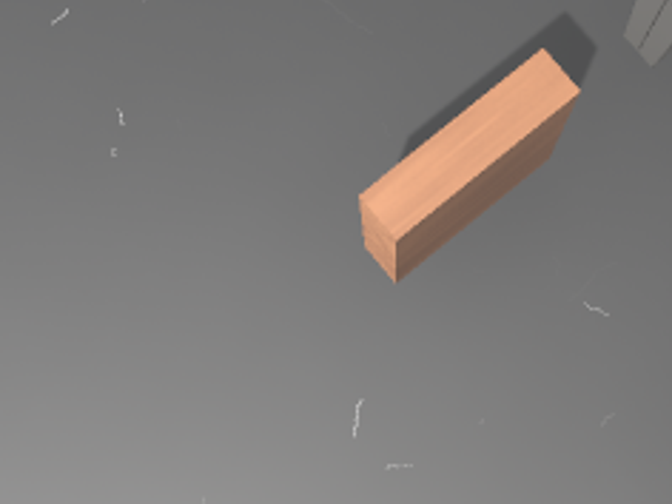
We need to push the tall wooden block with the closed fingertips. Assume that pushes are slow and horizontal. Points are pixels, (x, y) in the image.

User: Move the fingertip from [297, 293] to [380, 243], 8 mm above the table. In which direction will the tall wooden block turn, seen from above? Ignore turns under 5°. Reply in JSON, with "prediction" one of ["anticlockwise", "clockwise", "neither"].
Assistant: {"prediction": "neither"}
